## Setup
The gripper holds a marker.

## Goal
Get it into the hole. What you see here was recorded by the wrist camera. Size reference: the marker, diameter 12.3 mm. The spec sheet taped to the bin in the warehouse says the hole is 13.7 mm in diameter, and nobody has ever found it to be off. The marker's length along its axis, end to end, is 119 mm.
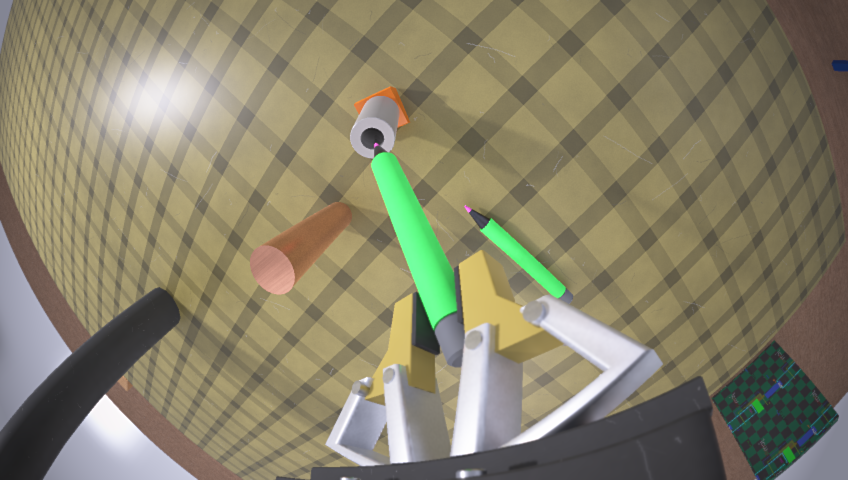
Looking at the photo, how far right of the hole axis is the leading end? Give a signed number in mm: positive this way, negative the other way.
2.7

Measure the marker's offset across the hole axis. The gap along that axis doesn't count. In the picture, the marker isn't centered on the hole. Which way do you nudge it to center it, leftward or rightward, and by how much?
Leftward, 2.7 mm

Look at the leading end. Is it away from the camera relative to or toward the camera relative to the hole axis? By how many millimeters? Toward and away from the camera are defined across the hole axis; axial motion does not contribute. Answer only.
6.3 mm toward

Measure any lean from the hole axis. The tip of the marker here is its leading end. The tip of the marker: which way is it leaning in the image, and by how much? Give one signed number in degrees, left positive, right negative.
18°

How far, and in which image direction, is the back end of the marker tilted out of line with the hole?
18° to the right
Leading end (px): (375, 144)
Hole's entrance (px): (372, 138)
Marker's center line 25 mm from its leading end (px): (386, 168)
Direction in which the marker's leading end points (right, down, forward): [-0.31, -0.67, 0.67]
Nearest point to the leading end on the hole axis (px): (367, 153)
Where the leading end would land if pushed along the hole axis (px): (379, 130)
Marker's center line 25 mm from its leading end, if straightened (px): (369, 166)
